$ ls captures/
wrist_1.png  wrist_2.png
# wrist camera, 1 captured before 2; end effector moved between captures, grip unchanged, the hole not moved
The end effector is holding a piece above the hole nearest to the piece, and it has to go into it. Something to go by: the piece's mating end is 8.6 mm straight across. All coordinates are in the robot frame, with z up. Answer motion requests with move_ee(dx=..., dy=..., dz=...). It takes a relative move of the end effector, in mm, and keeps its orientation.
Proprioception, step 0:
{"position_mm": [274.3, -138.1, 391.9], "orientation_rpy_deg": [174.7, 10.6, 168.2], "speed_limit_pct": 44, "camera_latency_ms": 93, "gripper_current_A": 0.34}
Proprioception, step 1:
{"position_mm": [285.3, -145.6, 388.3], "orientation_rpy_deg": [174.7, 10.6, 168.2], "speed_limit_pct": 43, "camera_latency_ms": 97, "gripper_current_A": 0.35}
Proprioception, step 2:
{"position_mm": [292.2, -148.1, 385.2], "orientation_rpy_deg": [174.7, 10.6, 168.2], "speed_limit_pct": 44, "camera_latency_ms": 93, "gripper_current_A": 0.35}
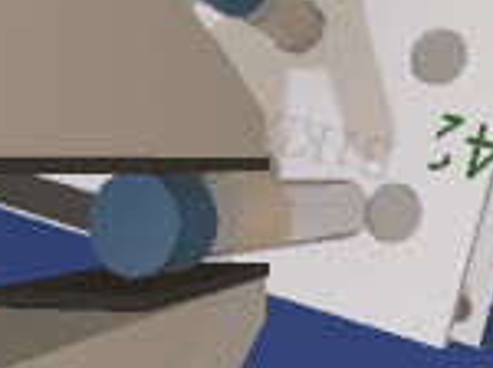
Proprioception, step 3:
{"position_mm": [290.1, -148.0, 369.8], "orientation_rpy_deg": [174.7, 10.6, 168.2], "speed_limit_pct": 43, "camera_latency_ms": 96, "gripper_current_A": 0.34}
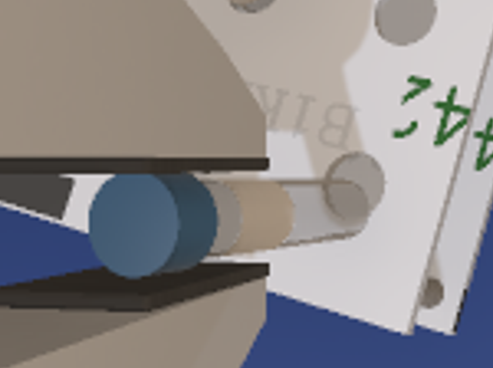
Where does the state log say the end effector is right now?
[290.1, -148.0, 369.8]
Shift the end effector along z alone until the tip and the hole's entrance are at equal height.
move_ee(dx=0.0, dy=0.0, dz=-2.2)
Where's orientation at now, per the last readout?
[174.7, 10.6, 168.2]
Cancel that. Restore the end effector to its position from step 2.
move_ee(dx=2.1, dy=-0.1, dz=15.4)
